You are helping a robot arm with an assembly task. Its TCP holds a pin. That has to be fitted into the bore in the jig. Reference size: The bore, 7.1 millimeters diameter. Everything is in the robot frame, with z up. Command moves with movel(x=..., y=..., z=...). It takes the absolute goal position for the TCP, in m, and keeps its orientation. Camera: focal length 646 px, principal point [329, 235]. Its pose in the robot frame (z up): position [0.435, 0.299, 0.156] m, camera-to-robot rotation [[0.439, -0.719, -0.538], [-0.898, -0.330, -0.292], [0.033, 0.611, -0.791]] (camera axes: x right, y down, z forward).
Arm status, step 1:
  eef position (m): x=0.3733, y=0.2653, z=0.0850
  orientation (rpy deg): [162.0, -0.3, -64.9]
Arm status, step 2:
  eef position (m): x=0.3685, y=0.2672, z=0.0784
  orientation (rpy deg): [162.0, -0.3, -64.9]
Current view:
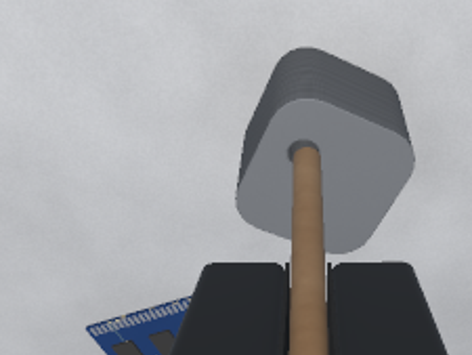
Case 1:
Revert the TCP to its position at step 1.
movel(x=0.3733, y=0.2653, z=0.0850)
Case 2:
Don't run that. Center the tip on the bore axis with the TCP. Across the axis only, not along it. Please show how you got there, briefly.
Now at x=0.3685, y=0.2672, z=0.0784
Move by x=-0.0020, y=-0.0001, z=0.0000
x: 0.3685 - 0.0020 = 0.3665
y: 0.2672 - 0.0001 = 0.2671
z: 0.0784 + 0.0000 = 0.0784
So: movel(x=0.3665, y=0.2671, z=0.0784)
